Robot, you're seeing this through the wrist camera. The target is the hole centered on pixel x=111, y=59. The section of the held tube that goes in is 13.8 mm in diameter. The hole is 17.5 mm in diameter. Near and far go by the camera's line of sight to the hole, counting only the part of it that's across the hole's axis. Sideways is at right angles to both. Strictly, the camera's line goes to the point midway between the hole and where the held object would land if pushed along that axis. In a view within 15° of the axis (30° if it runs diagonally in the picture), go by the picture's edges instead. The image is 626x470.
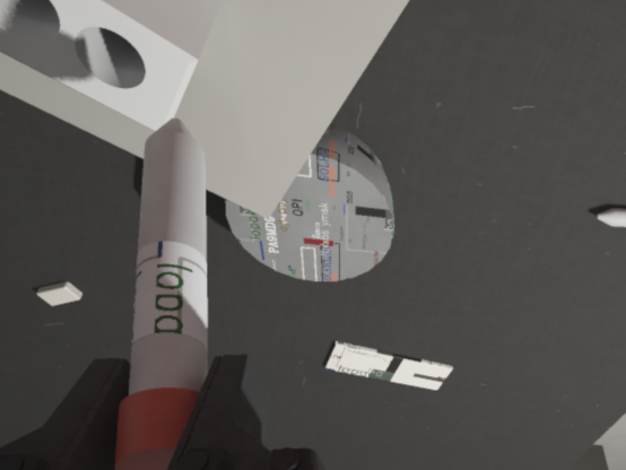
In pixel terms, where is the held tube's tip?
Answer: [176, 123]
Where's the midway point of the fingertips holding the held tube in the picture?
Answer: [187, 379]
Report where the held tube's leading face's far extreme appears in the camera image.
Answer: [174, 127]
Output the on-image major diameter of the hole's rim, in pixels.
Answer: 80
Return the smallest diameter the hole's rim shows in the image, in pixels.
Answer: 48
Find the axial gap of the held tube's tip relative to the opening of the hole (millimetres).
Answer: 29.8
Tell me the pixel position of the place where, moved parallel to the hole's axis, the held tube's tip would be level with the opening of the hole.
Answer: [197, 70]
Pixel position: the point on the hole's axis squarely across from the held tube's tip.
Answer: [79, 112]
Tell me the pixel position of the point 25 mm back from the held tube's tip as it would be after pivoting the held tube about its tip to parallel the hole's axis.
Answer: [154, 177]
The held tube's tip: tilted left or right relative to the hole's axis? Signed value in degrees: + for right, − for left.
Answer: -10
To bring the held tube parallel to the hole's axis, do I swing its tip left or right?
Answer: Right
